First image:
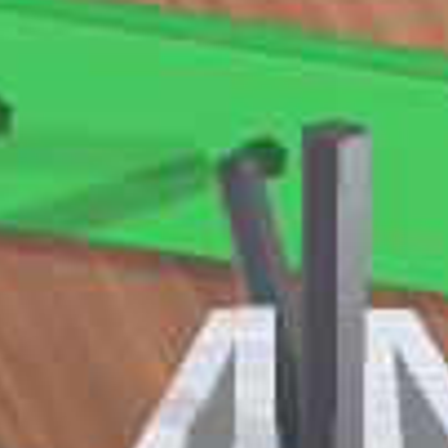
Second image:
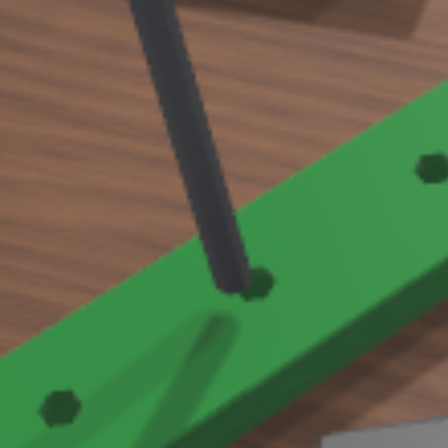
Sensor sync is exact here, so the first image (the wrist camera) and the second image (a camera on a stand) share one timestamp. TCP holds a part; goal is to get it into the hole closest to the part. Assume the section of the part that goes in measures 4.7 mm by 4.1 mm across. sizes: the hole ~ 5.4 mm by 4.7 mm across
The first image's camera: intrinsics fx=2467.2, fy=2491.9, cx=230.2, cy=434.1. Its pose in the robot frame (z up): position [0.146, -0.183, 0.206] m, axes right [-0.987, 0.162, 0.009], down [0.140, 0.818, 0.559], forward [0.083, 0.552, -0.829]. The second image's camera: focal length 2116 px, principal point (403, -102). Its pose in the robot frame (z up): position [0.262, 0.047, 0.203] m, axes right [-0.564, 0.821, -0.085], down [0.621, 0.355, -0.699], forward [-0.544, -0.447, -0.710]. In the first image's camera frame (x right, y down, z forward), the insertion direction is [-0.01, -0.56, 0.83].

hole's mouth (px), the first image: (262, 159)
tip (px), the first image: (236, 171)
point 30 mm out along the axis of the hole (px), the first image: (269, 316)
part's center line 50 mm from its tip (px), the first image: (287, 361)
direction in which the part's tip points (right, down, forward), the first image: [-0.08, -0.40, 0.91]
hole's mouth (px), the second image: (254, 283)
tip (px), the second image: (234, 283)
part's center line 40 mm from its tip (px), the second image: (159, 30)
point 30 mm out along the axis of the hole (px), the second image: (218, 132)
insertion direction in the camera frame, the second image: [0.08, 0.70, 0.71]
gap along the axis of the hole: 2.9 mm
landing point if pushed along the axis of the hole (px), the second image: (237, 296)
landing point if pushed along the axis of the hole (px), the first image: (236, 158)
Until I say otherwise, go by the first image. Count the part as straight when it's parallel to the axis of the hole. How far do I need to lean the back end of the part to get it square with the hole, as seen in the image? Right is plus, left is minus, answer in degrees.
-4°
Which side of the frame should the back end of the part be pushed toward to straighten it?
Left
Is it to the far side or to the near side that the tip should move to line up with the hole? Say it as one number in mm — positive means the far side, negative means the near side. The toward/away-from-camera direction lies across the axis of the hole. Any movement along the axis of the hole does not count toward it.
0.2
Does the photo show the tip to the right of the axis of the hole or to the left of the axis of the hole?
left
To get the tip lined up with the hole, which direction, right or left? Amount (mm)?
right, 2.7 mm
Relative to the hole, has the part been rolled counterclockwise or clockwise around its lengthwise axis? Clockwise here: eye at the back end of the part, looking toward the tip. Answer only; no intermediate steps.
counterclockwise
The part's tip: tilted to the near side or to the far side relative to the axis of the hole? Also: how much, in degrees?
far side, 10°
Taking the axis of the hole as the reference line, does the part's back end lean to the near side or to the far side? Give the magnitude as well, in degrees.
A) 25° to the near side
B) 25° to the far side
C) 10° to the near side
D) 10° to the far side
C
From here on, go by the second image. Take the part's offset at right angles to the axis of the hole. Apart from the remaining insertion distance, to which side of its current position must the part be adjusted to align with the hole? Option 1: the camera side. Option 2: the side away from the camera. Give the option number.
2
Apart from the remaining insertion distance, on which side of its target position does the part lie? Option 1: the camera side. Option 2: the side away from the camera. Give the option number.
1
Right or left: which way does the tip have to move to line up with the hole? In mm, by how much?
right, 2.3 mm
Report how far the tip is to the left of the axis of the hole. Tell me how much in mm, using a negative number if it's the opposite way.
2.3
